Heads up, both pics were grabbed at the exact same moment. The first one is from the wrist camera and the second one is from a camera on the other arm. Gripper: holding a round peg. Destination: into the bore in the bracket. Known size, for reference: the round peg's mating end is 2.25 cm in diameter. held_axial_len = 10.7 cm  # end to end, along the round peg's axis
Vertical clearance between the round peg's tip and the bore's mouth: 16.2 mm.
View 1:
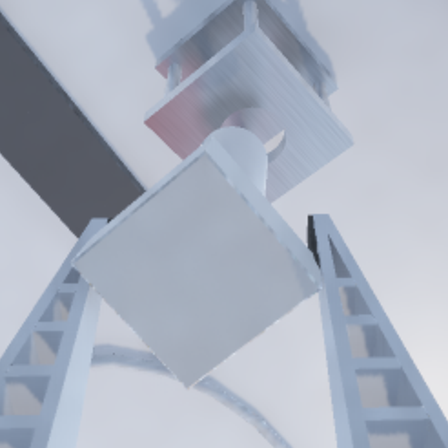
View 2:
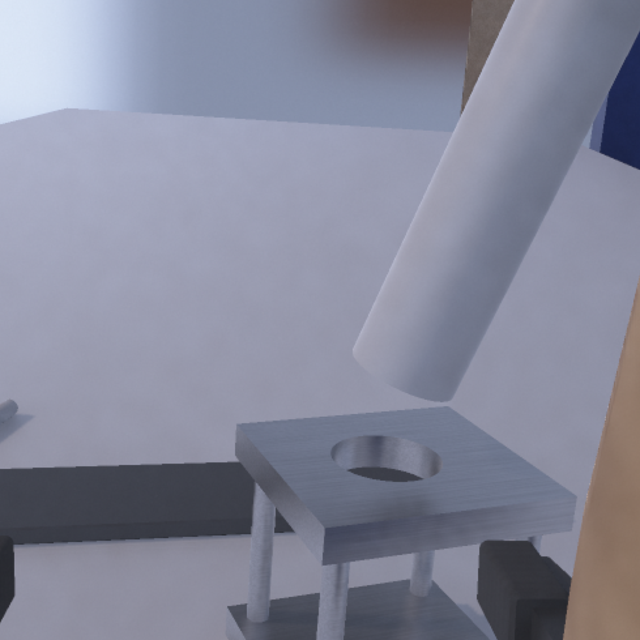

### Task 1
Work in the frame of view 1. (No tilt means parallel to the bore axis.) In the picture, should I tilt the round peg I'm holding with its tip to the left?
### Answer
Yes
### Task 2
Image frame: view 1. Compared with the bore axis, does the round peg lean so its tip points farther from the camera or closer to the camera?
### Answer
Farther
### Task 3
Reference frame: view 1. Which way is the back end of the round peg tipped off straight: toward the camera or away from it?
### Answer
The back end is tipped toward the camera.
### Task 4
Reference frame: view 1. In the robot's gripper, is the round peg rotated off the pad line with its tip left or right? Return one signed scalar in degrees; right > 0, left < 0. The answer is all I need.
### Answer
3.3
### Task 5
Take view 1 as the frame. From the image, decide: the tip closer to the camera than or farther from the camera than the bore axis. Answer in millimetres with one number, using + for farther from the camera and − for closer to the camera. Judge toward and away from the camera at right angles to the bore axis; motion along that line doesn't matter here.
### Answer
0
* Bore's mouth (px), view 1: (252, 138)
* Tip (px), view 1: (232, 161)
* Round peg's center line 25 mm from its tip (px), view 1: (226, 178)
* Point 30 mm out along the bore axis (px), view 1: (254, 185)
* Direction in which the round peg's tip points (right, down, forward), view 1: [0.04, -0.26, 0.96]
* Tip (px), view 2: (402, 372)
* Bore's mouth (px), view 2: (386, 457)
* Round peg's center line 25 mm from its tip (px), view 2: (455, 263)
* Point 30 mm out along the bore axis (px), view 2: (400, 315)
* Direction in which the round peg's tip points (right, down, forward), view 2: [-0.37, 0.88, 0.30]
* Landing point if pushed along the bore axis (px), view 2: (395, 445)
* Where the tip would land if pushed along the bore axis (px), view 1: (232, 137)
